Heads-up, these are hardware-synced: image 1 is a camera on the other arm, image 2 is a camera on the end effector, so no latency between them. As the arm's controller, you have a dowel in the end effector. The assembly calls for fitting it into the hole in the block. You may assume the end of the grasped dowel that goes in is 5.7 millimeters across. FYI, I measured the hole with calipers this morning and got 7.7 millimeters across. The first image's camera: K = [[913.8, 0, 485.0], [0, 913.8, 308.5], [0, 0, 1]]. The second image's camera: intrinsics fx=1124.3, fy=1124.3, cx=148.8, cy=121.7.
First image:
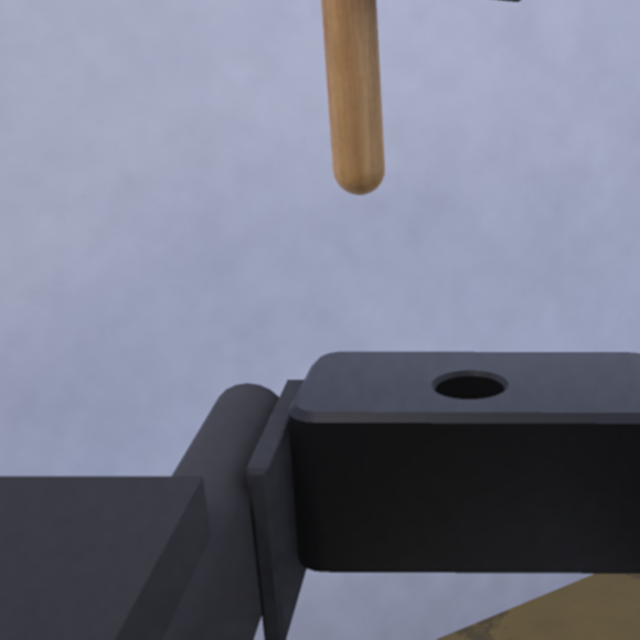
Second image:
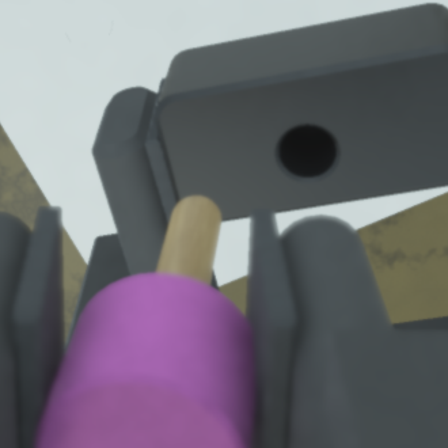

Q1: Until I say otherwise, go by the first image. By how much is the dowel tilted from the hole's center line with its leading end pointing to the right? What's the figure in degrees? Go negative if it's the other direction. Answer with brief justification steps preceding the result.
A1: Leading end at [360, 194]
10 mm back along its center line: [354, 101]
If it were straight, that would be at [356, 101]
The difference has a component of 1.9 px to the left
At about 9.45 px/mm, that's 1.9 / 9.45 = 0.2 mm
Its rear end leans asin(0.2 / 10) = 1° that way, so its leading end points to the right
So: 1
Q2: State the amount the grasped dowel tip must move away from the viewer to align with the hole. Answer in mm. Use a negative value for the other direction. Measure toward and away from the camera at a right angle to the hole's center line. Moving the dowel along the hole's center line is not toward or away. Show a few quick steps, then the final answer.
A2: The first image: leading end at [360, 194], hole at [469, 384]
The second image: leading end at [199, 209], hole at [307, 153]
Let g be the gap along the axis, d the offset away from the first image's camera, and s the offset to the right in the first image
s ≈ -11.6 mm
In the first image it looks 20.9 mm out along the axis: 0.93 g + 0.37 d + 0.02 s = 20.9
In the second image it looks 6.5 mm out along the axis: 0.42 g - 0.88 d - 0.24 s = 6.5
Solving: g = 20.5 mm, d = 5.6 mm
So: -5.6
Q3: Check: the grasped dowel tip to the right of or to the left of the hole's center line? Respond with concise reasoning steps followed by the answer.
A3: Leading end at [360, 194], hole at [469, 384]
Gap along the axis ≈ 20.5 mm
Pushed straight in, it lands at [367, 369]
Its miss has a component of 101.8 px to the left
Scale that way ≈ 8.79 px/mm
Offset = 101.8 / 8.79 = 11.6 mm
So: Left
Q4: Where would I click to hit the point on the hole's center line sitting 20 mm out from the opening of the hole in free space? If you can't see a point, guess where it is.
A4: [468, 207]
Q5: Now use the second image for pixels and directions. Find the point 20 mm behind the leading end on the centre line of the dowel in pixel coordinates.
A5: [177, 300]
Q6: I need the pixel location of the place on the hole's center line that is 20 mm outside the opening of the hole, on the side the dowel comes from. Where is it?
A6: [307, 225]
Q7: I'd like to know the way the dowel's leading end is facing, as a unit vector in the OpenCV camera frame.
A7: [0.15, -0.39, 0.91]
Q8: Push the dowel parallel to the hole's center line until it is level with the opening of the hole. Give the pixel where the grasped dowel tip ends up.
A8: [212, 138]
